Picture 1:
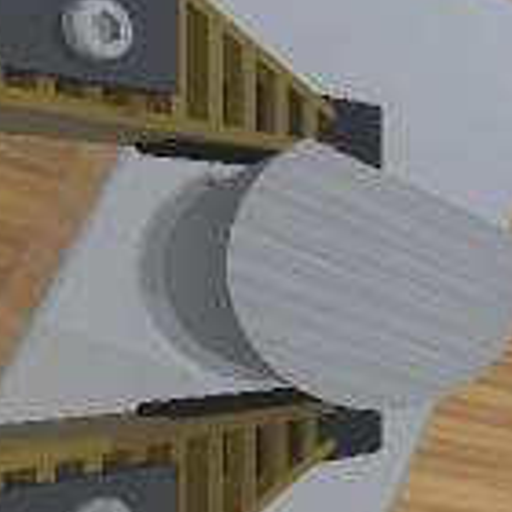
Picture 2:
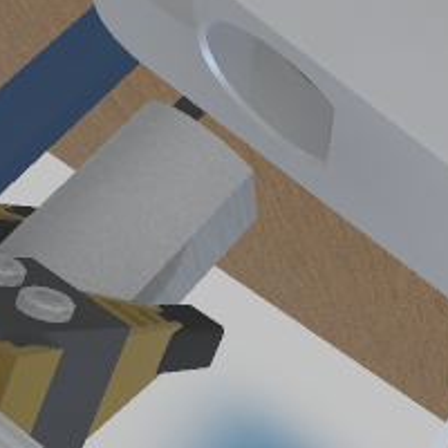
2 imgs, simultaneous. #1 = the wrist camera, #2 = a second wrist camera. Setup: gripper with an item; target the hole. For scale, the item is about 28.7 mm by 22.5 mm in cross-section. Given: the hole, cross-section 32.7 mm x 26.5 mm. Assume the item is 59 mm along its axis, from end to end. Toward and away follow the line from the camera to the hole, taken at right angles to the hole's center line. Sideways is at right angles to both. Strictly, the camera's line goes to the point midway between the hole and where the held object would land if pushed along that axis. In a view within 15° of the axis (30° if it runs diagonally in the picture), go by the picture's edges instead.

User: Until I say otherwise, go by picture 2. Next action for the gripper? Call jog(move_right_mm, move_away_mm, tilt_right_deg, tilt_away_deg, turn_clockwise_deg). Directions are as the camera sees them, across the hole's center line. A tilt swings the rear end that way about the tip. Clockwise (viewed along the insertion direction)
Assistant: jog(0.1, 0.8, 0, 0, 0)
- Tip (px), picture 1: [282, 269]
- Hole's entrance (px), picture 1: [267, 273]
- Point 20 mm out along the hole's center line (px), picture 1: [292, 272]
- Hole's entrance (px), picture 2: [278, 101]
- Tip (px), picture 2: [216, 166]
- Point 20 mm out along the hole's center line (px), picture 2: [200, 183]
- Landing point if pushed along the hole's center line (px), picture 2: [279, 100]
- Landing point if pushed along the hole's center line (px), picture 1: [262, 270]

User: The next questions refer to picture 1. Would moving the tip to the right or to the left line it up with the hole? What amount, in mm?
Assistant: 0.7 mm right
